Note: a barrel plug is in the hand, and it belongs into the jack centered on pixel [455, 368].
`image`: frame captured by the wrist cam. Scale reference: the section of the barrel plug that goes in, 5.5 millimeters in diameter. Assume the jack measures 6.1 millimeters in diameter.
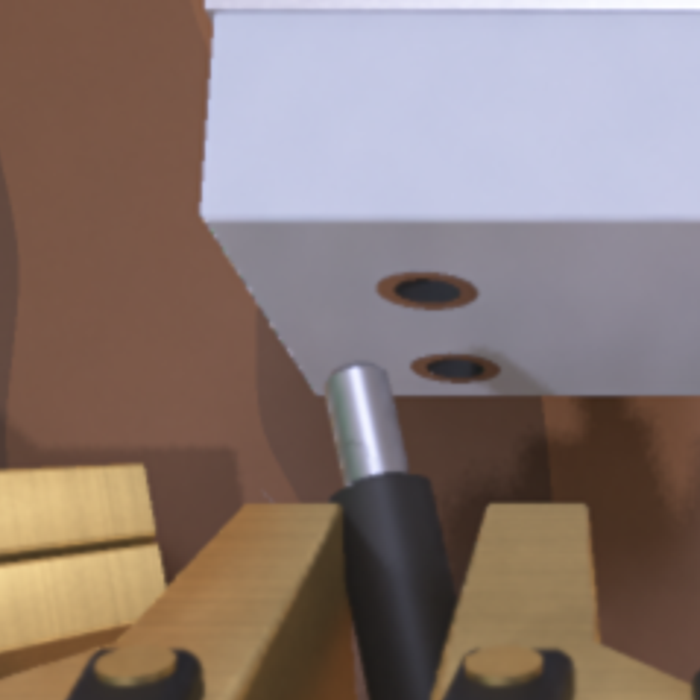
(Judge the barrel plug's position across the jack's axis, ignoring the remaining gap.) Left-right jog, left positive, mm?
-9 mm
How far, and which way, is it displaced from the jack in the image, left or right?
9 mm left
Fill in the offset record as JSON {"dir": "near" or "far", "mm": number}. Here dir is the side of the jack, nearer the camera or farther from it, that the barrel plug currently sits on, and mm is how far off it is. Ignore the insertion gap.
{"dir": "near", "mm": 29}
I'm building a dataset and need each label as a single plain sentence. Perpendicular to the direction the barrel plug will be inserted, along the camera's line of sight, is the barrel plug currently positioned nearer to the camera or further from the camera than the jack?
It is positioned nearer to the camera.
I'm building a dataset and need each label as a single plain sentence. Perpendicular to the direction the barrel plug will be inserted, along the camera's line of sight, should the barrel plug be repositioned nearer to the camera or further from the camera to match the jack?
It should be repositioned further from the camera.
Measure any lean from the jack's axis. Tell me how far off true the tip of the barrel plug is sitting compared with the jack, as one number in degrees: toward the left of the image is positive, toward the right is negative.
13.7°
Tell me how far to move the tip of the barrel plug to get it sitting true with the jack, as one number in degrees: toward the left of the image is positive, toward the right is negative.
-13.7°
